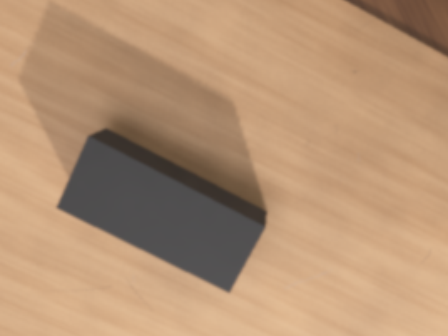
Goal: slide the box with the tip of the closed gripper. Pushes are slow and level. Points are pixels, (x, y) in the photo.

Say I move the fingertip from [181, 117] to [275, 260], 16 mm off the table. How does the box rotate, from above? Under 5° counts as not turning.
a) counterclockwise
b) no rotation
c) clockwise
c

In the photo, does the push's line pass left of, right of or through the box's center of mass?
Right of it

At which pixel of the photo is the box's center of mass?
[167, 209]

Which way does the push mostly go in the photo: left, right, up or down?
down
